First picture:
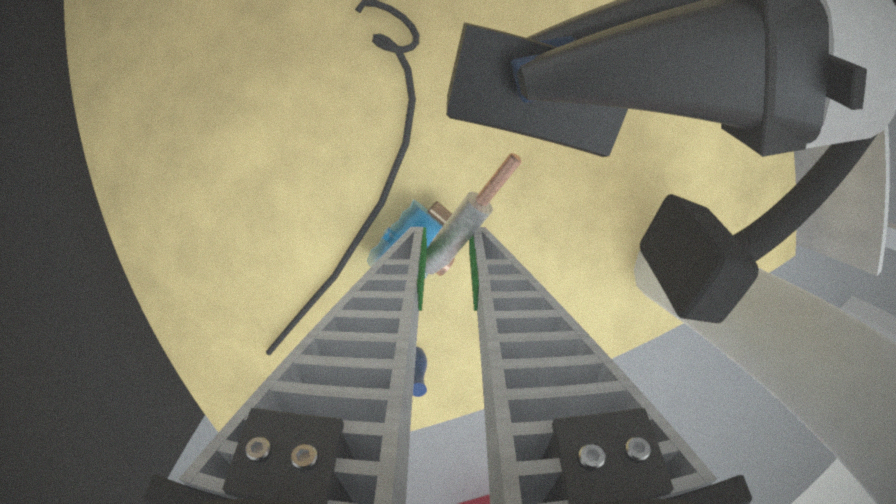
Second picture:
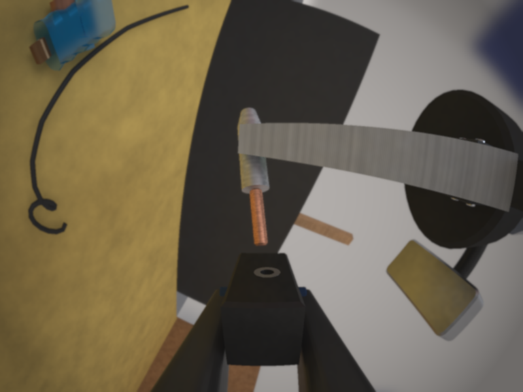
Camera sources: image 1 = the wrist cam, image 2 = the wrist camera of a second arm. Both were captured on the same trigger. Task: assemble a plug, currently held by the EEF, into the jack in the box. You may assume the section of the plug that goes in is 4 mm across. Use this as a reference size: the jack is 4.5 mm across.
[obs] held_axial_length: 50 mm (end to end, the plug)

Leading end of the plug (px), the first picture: (516, 156)
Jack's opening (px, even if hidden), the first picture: (528, 128)
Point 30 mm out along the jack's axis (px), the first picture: (496, 224)
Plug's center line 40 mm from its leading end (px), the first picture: (442, 249)
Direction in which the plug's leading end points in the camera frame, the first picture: [0.50, -0.62, -0.60]
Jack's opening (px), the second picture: (267, 272)
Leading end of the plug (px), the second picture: (261, 245)
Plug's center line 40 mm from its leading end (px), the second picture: (250, 132)
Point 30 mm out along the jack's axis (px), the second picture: (267, 176)
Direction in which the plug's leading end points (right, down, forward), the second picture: [0.10, 0.95, -0.29]
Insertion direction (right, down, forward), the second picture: [0.00, 1.00, 0.02]
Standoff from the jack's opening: 9.0 mm
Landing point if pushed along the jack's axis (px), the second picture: (261, 272)
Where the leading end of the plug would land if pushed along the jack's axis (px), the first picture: (526, 125)

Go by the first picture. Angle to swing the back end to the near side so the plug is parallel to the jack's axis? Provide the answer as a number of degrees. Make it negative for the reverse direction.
1

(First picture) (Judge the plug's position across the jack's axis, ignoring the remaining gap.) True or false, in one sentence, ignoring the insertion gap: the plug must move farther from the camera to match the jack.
False, it must not move farther from the camera.

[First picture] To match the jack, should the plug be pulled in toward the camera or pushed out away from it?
Pulled in

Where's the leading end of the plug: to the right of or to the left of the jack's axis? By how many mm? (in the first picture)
Left, 0.5 mm

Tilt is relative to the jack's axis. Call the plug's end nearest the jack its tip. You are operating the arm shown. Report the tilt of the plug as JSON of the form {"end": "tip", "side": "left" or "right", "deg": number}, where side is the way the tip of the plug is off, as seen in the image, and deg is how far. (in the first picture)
{"end": "tip", "side": "right", "deg": 19}

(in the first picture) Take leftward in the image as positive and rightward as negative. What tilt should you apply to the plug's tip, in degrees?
19°
